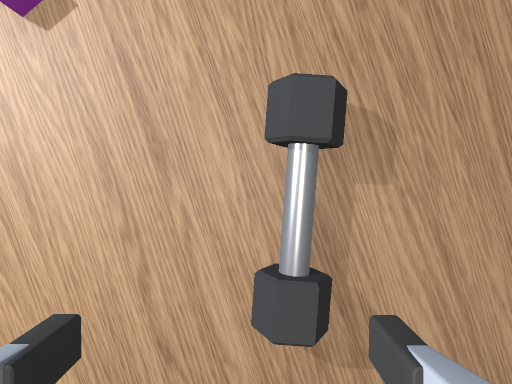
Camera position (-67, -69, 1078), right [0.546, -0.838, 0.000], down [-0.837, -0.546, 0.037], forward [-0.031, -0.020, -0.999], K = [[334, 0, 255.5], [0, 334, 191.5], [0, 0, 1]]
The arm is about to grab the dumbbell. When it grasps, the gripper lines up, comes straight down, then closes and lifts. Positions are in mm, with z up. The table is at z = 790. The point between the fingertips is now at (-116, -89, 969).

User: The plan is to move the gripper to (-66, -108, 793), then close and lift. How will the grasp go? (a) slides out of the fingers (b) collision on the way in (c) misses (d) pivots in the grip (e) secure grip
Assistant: e
